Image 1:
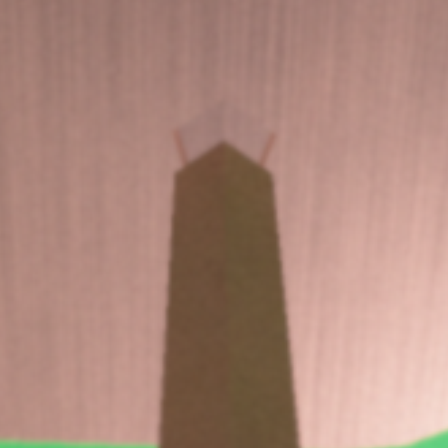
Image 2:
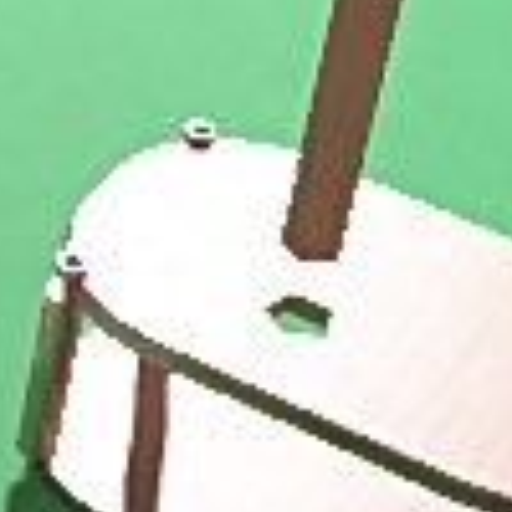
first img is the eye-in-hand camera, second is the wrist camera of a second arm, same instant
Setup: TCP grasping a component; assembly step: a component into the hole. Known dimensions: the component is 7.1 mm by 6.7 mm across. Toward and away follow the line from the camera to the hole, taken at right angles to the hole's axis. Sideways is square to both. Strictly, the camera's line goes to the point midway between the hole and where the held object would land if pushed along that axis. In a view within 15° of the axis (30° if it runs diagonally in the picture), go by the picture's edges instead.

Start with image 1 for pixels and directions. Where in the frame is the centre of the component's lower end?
(223, 187)
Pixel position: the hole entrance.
(223, 149)
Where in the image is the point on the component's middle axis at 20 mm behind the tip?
(226, 323)
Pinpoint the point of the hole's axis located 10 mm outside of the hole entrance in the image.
(221, 201)
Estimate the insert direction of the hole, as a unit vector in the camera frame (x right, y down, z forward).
[-0.01, -0.47, 0.88]
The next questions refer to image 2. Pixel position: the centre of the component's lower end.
(312, 248)
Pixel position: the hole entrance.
(299, 316)
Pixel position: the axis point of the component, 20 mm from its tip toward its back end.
(347, 102)
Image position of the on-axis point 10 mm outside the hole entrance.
(318, 248)
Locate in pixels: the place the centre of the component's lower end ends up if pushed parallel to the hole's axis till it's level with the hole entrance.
(292, 322)
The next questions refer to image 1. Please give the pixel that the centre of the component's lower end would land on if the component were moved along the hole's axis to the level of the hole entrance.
(225, 131)
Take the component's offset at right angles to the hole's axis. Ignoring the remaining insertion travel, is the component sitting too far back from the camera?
No.
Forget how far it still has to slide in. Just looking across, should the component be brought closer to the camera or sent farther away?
farther away
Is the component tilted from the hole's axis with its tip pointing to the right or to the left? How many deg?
1.5° left
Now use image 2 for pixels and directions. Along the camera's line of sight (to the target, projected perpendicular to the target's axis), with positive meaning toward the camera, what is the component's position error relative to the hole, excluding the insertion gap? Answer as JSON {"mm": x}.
{"mm": 1.4}
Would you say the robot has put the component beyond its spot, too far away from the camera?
No
